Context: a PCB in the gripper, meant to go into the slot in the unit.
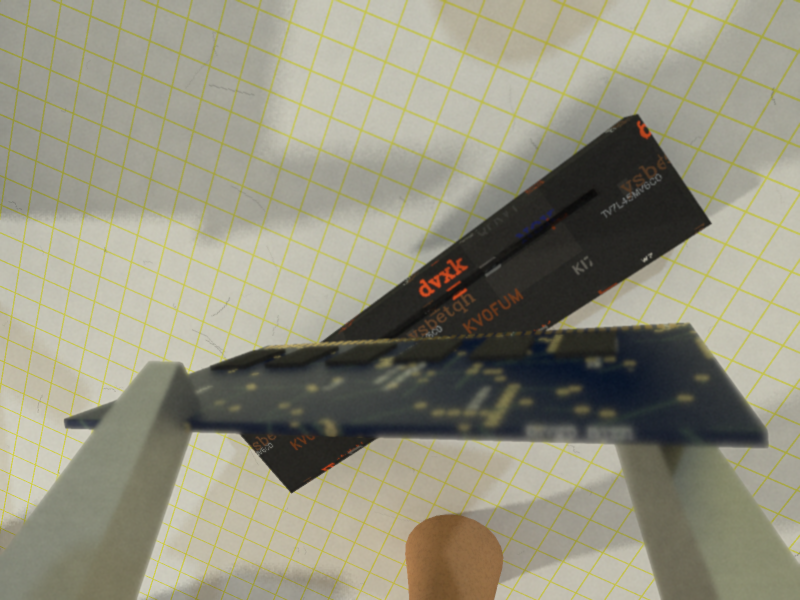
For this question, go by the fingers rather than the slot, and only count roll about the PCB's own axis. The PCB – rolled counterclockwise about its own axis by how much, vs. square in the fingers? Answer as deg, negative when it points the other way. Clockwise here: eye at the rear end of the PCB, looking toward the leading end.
9

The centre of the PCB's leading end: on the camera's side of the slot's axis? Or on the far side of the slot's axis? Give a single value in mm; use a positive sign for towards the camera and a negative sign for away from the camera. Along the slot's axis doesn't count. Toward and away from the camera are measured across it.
-0.1

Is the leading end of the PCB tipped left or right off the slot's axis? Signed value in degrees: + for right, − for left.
15

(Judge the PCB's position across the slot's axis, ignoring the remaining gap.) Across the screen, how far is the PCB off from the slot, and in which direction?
3.2 mm to the right

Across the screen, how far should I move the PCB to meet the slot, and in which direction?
3.2 mm to the left

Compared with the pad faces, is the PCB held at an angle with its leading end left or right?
Right

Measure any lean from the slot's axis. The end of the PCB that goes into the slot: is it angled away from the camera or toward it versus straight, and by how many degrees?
Away from the camera, 4°

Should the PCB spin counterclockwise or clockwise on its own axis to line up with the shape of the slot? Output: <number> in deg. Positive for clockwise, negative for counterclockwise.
-29

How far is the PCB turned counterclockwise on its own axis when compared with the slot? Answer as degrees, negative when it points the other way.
-29

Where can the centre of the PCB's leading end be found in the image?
[444, 339]

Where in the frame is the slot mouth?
[440, 302]

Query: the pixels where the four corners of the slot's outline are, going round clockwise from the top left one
[313, 387], [586, 193], [591, 200], [318, 392]

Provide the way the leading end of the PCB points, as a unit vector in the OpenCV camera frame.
[0.38, -0.14, 0.91]

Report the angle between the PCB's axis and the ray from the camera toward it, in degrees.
21°

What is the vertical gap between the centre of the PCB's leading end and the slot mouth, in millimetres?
26.6 mm

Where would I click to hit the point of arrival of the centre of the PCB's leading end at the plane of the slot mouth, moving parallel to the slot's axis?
[451, 305]

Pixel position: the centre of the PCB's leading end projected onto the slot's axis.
[430, 335]

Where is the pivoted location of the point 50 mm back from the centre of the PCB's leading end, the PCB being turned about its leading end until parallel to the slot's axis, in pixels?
[418, 473]
